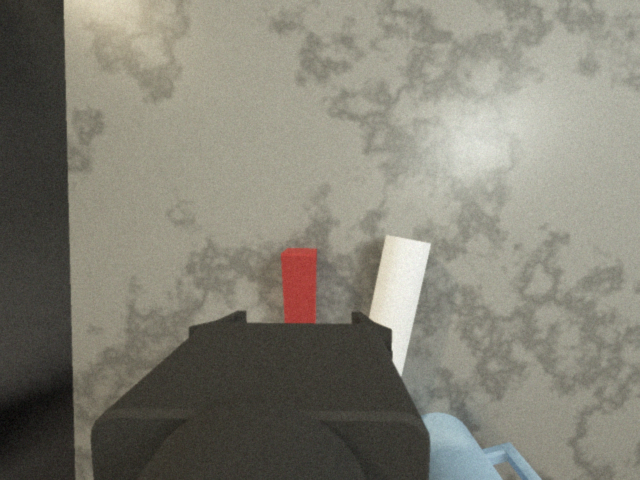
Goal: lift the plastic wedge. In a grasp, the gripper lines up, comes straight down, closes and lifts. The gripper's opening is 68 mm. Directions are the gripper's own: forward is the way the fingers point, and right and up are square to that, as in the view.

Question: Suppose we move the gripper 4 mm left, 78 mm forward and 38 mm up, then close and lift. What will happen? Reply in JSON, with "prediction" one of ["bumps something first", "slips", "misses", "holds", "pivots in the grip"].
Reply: {"prediction": "holds"}

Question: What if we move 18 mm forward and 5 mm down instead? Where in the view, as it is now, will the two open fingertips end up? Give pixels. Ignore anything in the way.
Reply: (254, 316) and (348, 317)

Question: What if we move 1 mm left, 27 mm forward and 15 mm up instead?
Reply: (256, 286) and (346, 287)
